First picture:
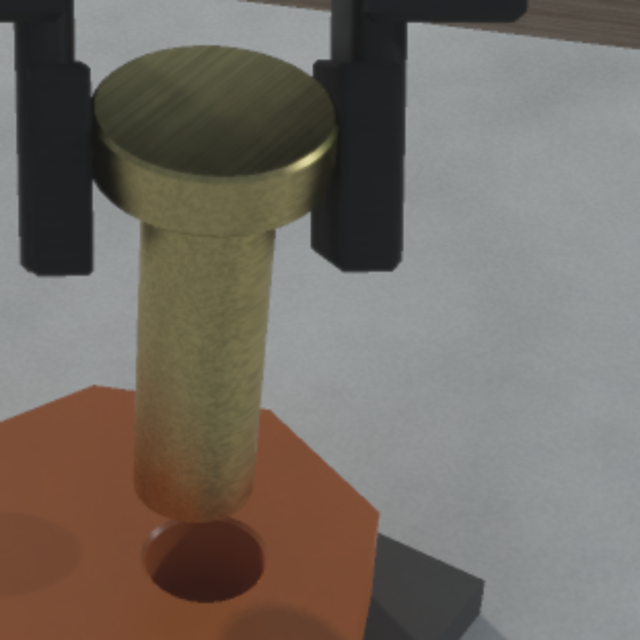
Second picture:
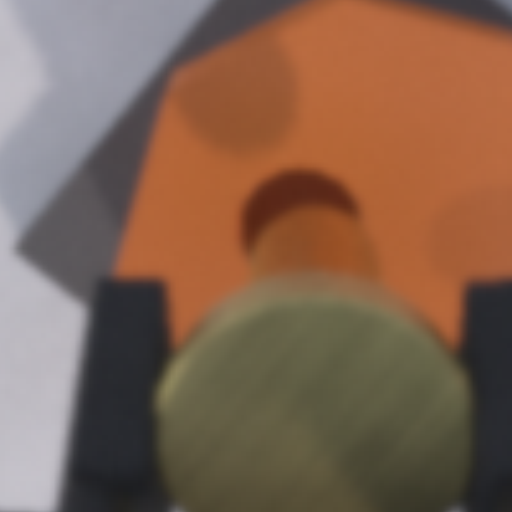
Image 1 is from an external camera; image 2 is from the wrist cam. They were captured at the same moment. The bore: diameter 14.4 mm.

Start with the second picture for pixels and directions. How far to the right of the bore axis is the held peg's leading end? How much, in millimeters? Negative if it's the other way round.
1.4

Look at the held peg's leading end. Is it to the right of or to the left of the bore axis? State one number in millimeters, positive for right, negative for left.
1.4

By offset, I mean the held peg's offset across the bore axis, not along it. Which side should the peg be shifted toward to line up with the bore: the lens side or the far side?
the lens side

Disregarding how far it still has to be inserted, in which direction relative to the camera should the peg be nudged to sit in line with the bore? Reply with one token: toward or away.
toward

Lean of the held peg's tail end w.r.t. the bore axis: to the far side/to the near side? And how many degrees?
1.6° to the near side

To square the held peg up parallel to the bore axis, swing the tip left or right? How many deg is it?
1.4° left

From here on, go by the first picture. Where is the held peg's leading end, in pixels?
(192, 488)

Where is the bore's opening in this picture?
(205, 557)

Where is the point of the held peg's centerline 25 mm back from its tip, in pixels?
(202, 320)

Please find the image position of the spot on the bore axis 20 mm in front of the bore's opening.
(208, 429)

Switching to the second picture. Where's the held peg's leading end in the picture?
(315, 265)

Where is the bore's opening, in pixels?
(300, 227)

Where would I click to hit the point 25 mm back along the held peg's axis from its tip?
(315, 337)

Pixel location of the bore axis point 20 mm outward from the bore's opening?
(304, 279)

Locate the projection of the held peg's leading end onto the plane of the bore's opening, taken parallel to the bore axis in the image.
(313, 240)

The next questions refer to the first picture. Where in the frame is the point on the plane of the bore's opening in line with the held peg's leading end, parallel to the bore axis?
(191, 548)

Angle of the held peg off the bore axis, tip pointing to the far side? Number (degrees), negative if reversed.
1.4
